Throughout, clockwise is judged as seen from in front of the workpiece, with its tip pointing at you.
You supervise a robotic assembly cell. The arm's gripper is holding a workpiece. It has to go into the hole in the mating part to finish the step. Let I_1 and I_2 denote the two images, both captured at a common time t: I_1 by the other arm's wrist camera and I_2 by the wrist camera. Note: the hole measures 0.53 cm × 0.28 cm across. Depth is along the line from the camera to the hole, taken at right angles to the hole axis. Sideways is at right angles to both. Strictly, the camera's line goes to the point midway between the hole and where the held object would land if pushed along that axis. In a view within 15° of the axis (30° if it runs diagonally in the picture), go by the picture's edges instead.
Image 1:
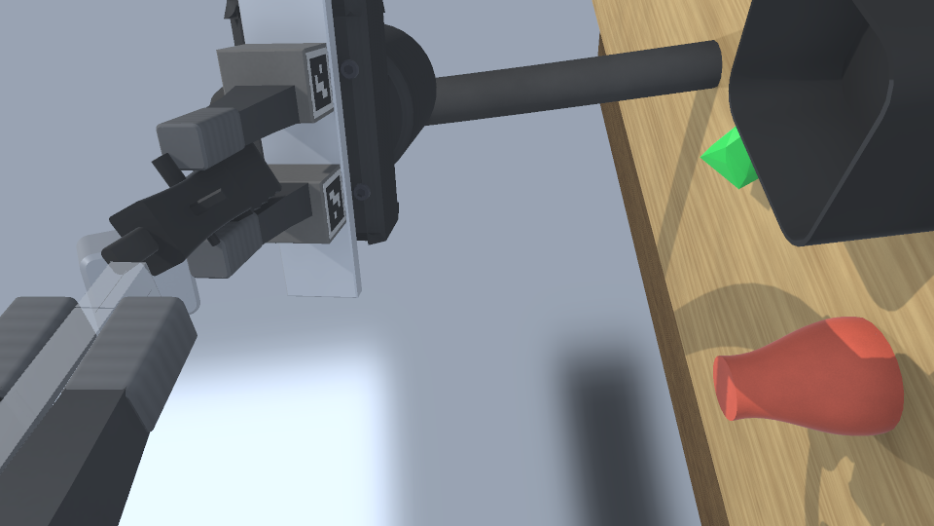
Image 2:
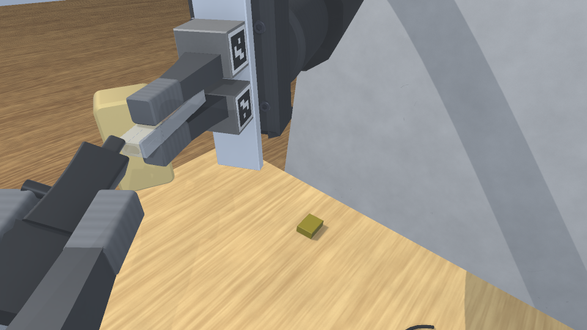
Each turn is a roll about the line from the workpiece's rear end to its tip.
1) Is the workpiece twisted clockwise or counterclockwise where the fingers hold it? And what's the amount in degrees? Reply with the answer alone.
26° counterclockwise
